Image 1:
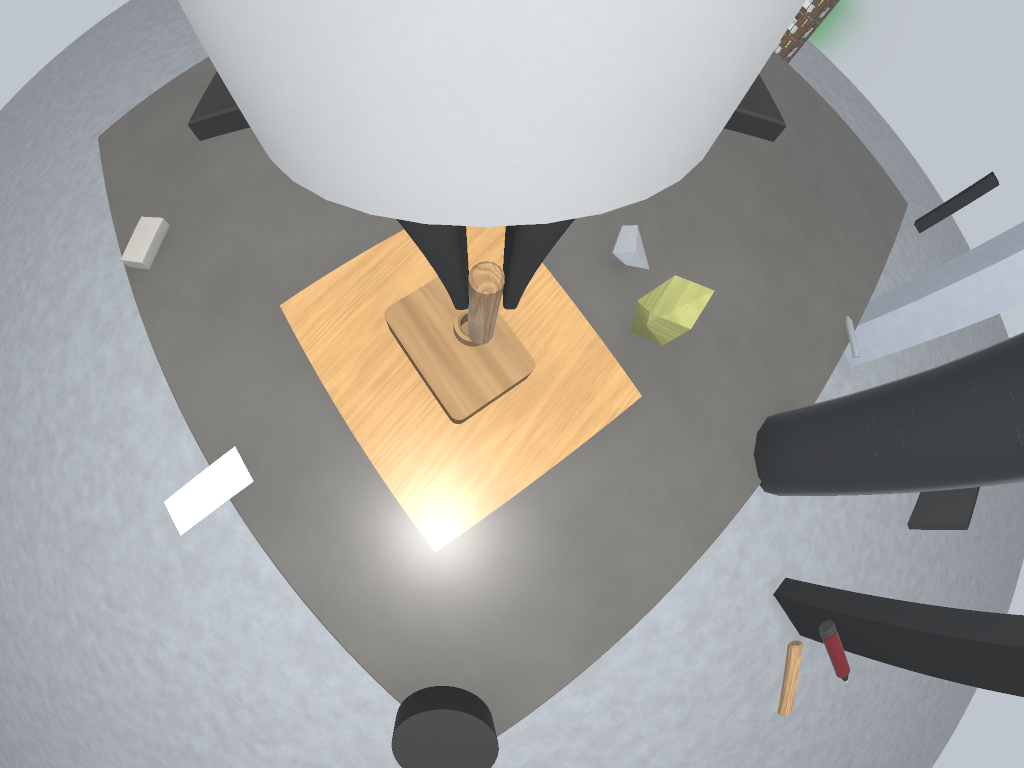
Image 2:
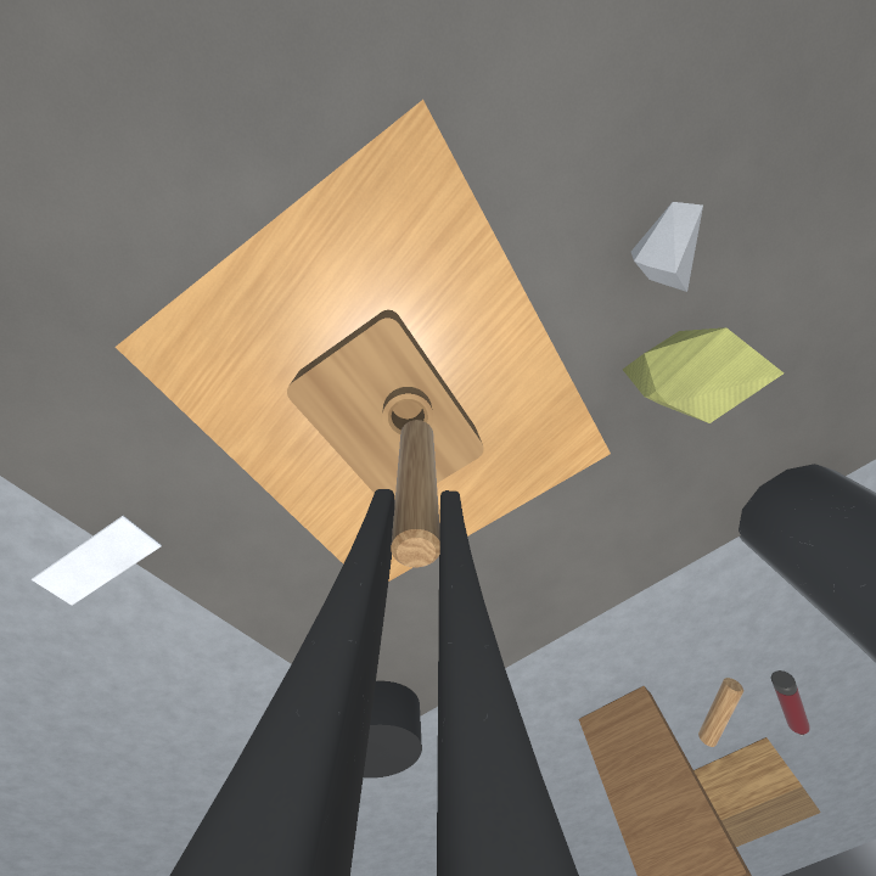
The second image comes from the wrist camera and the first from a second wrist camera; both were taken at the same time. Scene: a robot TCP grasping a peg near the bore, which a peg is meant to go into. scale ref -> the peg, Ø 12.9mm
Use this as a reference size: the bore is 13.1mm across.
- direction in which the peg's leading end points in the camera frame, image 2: [-0.04, -0.46, 0.89]
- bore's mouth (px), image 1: x=473, y=323
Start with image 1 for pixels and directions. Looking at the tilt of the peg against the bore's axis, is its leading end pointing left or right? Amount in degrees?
right, 2 degrees
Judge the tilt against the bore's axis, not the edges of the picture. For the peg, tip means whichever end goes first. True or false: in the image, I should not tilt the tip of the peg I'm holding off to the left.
False
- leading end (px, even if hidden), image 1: x=480, y=333
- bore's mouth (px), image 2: x=408, y=417
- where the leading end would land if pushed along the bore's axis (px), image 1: x=480, y=334
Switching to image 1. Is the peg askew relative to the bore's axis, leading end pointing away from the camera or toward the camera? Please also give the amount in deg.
away, 2 degrees
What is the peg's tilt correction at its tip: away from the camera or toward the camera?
The tip needs 2° toward the camera.
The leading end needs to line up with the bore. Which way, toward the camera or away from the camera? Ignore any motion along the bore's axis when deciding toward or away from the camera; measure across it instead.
away
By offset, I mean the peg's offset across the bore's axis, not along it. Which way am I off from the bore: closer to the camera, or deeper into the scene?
Closer to the camera.
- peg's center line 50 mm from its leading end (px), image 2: x=416, y=510
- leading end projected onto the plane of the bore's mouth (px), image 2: x=416, y=431
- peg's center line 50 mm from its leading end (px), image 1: x=484, y=294
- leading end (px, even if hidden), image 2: x=417, y=433
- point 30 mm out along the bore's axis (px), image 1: x=478, y=299
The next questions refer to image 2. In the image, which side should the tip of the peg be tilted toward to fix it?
Left
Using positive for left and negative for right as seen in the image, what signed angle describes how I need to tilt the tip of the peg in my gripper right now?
3°
